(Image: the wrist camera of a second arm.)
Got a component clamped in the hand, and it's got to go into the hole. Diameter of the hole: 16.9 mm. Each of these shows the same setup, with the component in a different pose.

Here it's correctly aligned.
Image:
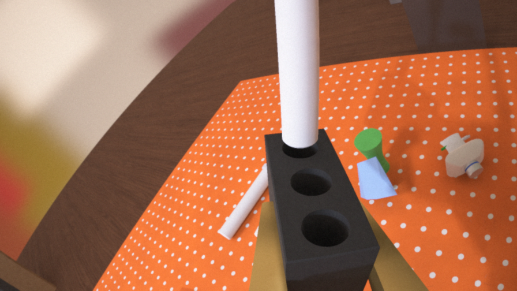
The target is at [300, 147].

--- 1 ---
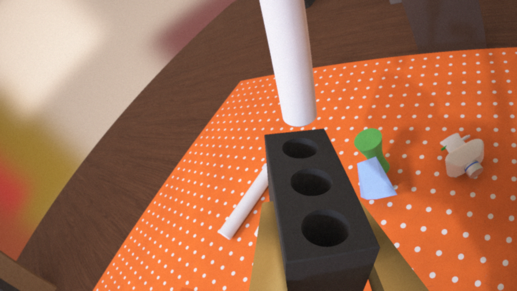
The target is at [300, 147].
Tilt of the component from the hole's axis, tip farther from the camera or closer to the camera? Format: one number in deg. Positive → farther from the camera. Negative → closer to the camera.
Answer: 11
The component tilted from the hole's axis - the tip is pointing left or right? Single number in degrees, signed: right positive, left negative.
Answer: 6
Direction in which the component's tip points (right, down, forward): [0.20, 0.71, 0.68]
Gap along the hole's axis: 0.0110 m

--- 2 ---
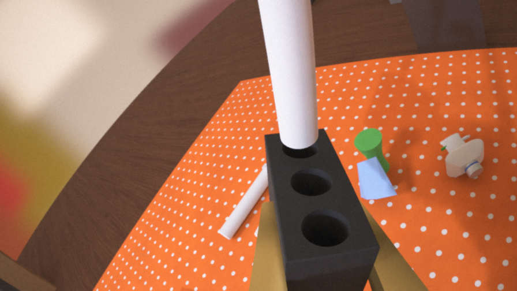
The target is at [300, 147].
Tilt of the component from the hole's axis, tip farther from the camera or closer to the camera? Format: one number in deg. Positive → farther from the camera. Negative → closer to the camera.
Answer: 11
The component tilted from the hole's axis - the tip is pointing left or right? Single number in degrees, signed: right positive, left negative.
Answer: 3
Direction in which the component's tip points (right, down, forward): [0.16, 0.70, 0.69]
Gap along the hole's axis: 0.0099 m

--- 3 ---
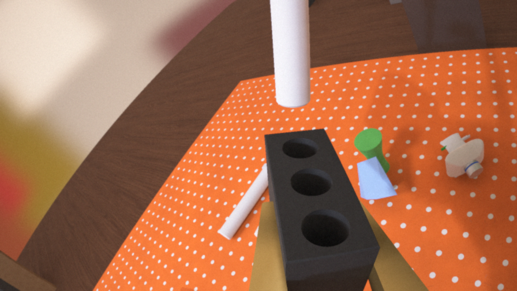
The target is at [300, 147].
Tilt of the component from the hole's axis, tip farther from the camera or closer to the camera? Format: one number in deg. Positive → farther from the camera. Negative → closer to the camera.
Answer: -3
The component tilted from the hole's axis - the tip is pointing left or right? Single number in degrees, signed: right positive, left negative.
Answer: 0
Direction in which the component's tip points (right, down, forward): [0.08, 0.86, 0.50]
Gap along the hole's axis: 0.0168 m

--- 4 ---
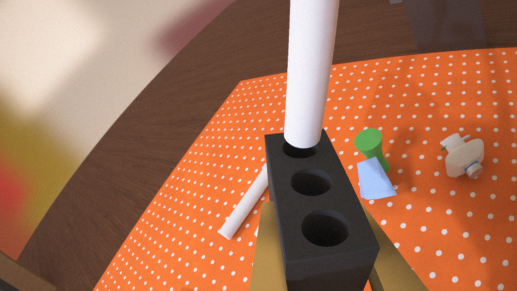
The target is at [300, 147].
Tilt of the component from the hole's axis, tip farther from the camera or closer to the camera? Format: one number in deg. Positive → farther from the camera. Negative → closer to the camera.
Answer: 9
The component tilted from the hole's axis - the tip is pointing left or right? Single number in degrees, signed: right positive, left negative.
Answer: -5
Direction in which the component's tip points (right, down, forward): [0.01, 0.73, 0.68]
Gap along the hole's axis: 0.0069 m

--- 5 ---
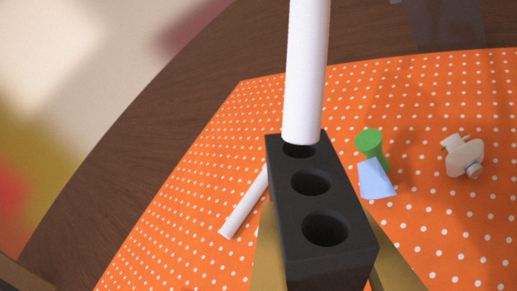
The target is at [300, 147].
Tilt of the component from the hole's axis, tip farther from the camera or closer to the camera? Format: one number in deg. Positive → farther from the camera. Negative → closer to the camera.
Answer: -16
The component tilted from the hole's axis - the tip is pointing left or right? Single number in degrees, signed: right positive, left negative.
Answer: -5
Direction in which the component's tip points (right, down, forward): [-0.05, 0.95, 0.31]
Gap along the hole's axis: 0.0089 m

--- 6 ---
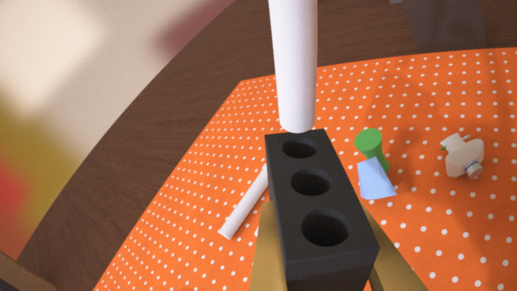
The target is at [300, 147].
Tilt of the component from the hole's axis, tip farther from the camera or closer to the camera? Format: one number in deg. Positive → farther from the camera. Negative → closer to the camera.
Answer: 16
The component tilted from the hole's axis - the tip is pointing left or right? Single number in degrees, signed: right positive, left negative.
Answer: 0
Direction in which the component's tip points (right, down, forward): [0.11, 0.64, 0.76]
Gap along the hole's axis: 0.0115 m

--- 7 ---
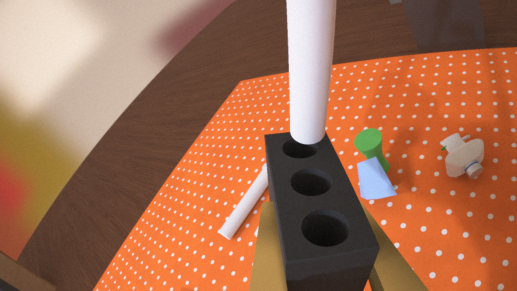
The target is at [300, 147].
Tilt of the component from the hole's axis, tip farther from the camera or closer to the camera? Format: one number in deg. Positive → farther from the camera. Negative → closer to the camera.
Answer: 16
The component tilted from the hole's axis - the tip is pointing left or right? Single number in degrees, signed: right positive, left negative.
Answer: -1
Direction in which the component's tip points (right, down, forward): [0.09, 0.64, 0.77]
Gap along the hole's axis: 0.0054 m
